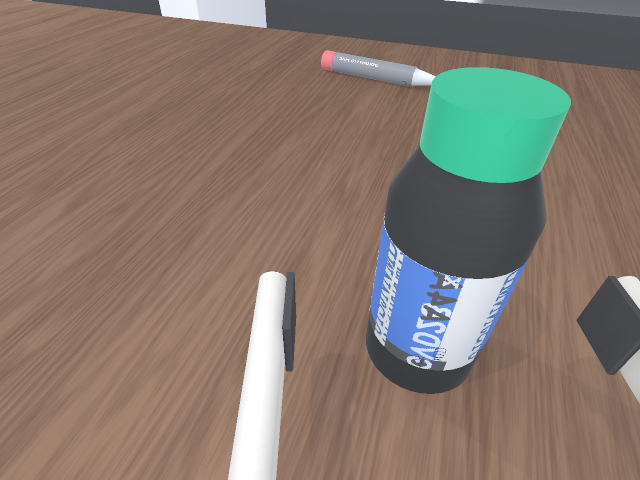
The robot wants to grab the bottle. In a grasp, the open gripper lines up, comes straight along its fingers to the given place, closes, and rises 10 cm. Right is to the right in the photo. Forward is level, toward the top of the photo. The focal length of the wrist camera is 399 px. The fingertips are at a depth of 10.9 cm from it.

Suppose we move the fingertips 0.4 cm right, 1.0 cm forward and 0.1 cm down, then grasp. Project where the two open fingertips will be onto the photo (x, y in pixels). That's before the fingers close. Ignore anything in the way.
(309, 271) and (583, 274)

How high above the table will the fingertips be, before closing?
4.1 cm

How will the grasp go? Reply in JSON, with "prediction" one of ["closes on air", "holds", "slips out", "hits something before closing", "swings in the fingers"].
{"prediction": "holds"}

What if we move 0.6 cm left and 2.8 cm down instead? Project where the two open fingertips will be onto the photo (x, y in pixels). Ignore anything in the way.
(278, 351) and (530, 353)

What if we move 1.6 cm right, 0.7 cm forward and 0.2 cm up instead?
(351, 273) and (635, 277)
